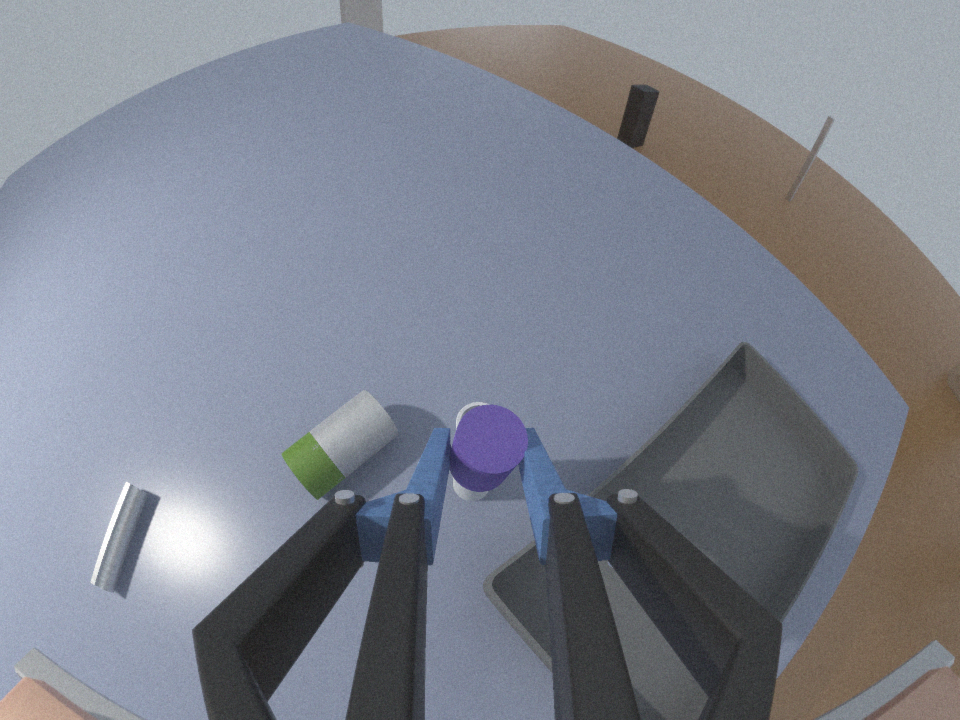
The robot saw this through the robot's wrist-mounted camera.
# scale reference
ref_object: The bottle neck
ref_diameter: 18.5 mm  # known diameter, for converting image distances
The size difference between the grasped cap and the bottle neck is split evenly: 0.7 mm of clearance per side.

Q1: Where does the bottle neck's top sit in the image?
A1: (479, 422)
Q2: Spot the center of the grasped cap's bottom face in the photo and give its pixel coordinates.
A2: (479, 462)
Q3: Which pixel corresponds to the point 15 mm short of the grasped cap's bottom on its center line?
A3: (485, 449)
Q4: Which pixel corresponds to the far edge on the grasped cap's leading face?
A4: (483, 434)
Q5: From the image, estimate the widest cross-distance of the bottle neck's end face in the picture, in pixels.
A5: 47 px
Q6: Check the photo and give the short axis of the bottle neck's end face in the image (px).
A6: 42 px
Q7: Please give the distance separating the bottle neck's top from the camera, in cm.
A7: 16.3 cm
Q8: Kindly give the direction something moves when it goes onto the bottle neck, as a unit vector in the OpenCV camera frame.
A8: [-0.05, 0.55, 0.83]
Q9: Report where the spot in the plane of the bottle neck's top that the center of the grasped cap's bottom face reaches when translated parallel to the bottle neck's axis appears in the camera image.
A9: (478, 465)
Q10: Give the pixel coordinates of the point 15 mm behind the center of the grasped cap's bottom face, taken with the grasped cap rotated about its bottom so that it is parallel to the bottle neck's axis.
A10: (481, 447)
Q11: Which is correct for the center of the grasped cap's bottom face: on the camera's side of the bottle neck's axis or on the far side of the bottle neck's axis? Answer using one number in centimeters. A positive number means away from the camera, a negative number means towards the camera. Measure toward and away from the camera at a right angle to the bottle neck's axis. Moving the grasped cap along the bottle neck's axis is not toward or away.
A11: -1.80
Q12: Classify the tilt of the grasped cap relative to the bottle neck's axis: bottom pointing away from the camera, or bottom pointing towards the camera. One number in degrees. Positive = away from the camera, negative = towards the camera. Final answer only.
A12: 2.2
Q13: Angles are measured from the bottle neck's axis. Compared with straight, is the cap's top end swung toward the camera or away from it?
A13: The top end is swung toward the camera.
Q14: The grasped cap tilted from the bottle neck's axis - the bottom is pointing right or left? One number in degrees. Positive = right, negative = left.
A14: -5.9
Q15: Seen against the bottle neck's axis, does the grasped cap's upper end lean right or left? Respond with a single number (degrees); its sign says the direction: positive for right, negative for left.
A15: 5.9
